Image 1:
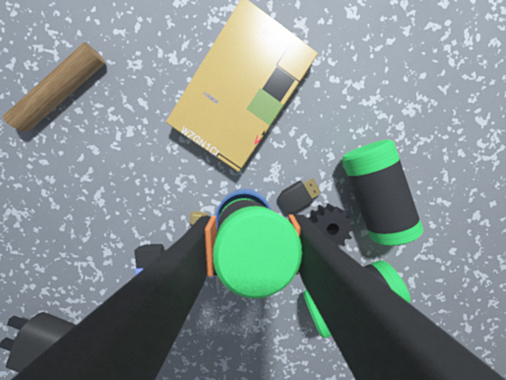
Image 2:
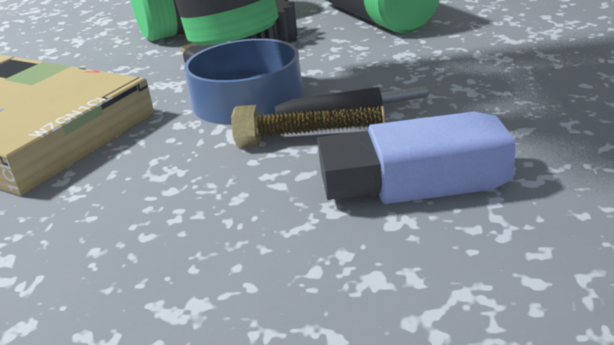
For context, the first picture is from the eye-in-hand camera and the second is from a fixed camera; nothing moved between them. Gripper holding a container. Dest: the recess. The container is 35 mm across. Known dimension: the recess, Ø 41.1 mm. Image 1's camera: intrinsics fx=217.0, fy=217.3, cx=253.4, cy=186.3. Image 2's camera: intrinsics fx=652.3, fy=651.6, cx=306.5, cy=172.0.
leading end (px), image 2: [234, 32]
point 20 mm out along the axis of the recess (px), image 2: [233, 7]
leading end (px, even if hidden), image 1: [243, 223]
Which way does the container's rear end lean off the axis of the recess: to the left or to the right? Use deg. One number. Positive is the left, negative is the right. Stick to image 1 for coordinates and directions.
-6
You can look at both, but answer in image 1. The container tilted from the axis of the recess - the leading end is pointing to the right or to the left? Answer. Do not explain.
left
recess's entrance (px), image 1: [244, 220]
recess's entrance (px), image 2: [241, 58]
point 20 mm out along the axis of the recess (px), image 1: [243, 229]
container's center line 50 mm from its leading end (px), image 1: [252, 241]
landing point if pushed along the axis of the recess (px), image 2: [238, 59]
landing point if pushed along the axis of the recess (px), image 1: [244, 219]
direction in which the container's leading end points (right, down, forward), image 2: [0.22, 0.89, 0.40]
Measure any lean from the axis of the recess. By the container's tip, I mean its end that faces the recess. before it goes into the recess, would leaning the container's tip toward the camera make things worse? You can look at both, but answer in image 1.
no
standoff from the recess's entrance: 10.8 mm
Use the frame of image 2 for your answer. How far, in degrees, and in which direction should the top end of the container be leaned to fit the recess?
6° to the right
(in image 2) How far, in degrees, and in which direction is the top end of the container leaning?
6° to the left
